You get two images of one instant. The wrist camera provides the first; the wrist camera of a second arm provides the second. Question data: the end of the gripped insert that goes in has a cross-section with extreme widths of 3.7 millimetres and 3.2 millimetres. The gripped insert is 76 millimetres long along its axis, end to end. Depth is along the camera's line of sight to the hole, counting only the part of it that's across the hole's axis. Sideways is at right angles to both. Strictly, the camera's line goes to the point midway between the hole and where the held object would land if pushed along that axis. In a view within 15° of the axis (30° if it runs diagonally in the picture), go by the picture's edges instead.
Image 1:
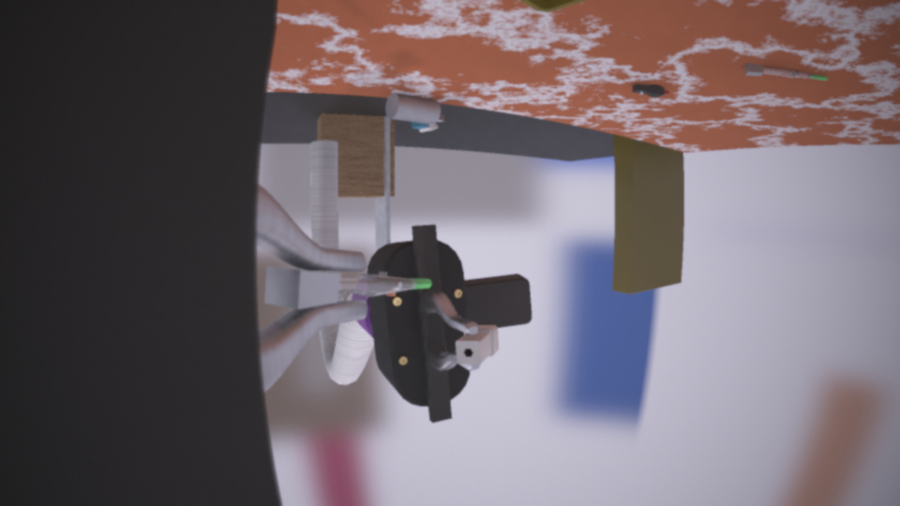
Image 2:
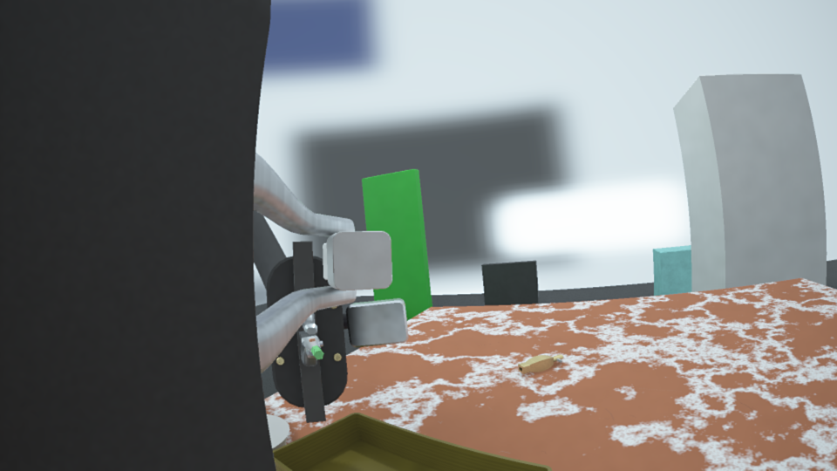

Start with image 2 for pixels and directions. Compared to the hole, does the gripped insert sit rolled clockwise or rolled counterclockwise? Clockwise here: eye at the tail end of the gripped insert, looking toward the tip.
Clockwise

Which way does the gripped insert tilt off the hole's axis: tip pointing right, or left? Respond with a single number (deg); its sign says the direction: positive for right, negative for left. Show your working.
Tip at (318, 354)
50 mm back along its center line: (310, 341)
If it were straight, that would be at (303, 330)
The difference has a component of 6.4 px right
At about 2.02 px/mm, that's 6.4 / 2.02 = 3.2 mm
Its tail end leans asin(3.2 / 50) = 4° that way, so its tip points left
=> -4

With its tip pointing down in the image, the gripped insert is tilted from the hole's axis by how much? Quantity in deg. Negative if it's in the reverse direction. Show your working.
Tip at (318, 354)
50 mm back along its center line: (310, 341)
If it were straight, that would be at (303, 330)
The difference has a component of 11.0 px down in the image
At about 2.01 px/mm, that's 11.0 / 2.01 = 5.5 mm
Its tail end leans asin(5.5 / 50) = 6° that way, so its tip points up in the image
=> -6

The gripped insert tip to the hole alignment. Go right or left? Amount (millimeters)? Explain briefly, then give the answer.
Tip at (318, 354), hole at (341, 261)
Gap along the axis ≈ 23.7 mm
Pushed straight in, it lands at (330, 373)
Its miss has a component of 12.9 px left
Scale that way ≈ 3.36 px/mm
Offset = 12.9 / 3.36 = 3.8 mm
=> Right, 3.8 mm

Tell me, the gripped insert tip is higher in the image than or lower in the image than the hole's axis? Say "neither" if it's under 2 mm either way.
Lower

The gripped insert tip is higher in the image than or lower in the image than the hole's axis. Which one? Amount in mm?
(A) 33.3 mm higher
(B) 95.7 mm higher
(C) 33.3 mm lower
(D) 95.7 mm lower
C
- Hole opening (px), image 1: (468, 352)
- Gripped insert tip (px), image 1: (427, 283)
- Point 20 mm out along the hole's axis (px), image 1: (451, 367)
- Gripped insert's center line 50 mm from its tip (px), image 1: (353, 285)
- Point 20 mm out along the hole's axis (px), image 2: (329, 261)
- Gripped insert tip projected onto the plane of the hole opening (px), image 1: (451, 276)
